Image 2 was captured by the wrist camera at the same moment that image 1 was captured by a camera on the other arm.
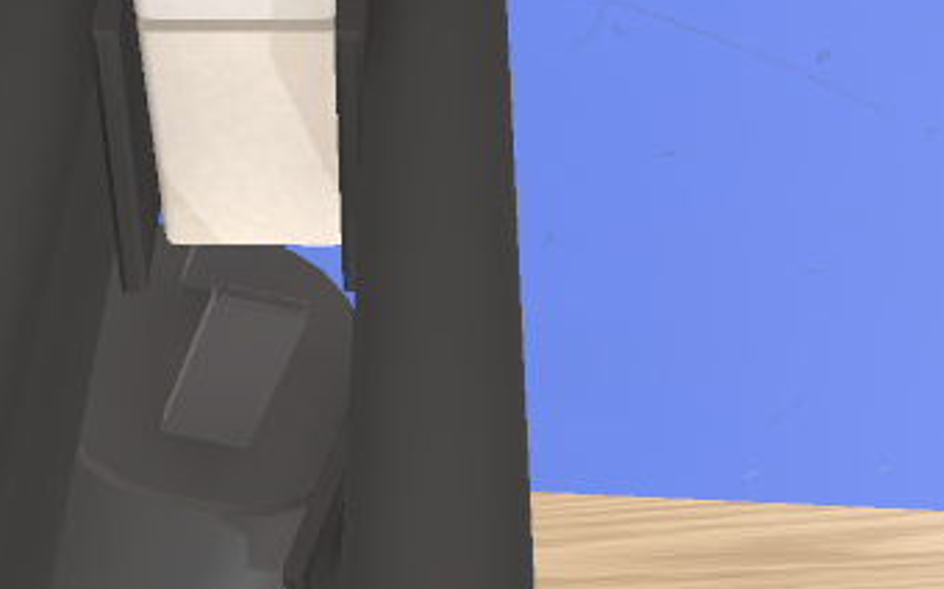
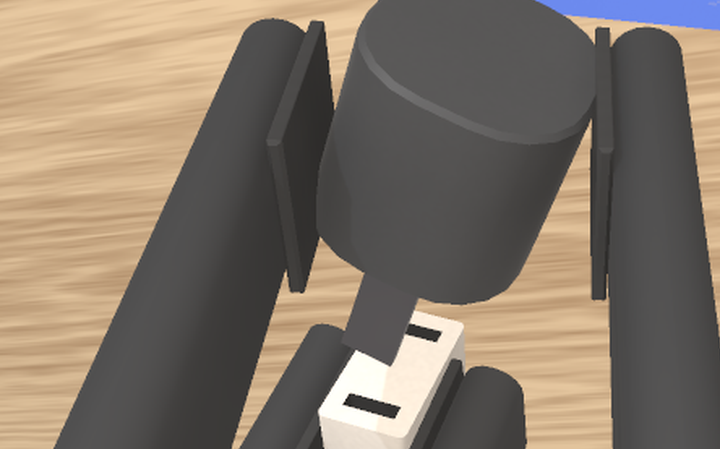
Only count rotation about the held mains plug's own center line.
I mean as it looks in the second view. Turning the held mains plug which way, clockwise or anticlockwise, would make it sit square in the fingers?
Anticlockwise
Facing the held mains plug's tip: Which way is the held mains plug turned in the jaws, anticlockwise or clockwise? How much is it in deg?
16.5 deg anticlockwise
